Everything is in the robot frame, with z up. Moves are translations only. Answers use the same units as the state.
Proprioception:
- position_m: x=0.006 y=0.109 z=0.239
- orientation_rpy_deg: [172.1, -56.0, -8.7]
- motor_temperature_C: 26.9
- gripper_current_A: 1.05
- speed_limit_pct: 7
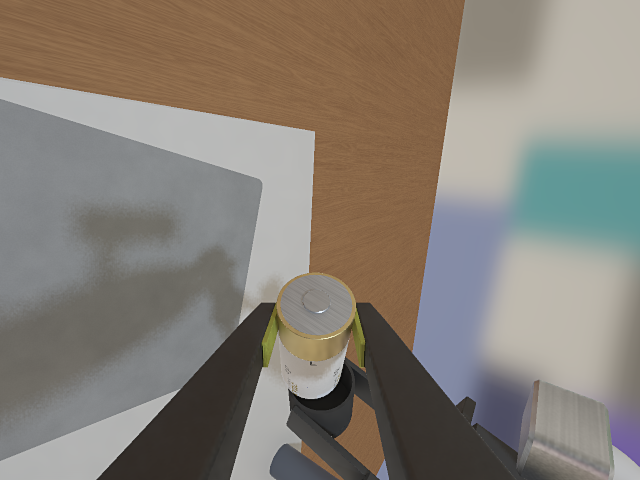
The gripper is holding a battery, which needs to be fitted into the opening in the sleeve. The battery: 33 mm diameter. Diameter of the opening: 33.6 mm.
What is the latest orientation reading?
[172.1, -56.0, -8.7]
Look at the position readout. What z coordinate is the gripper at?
0.239 m
